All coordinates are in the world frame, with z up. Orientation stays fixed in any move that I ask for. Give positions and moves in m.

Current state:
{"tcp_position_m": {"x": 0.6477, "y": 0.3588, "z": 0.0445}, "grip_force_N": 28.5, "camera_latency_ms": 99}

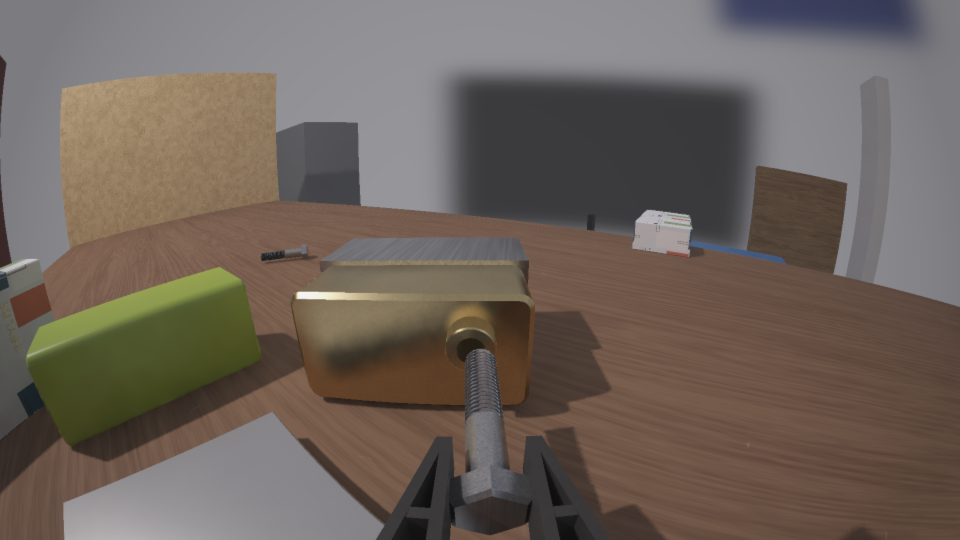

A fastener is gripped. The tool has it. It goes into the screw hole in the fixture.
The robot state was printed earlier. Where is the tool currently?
{"x": 0.6477, "y": 0.3588, "z": 0.0445}
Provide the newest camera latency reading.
99 ms
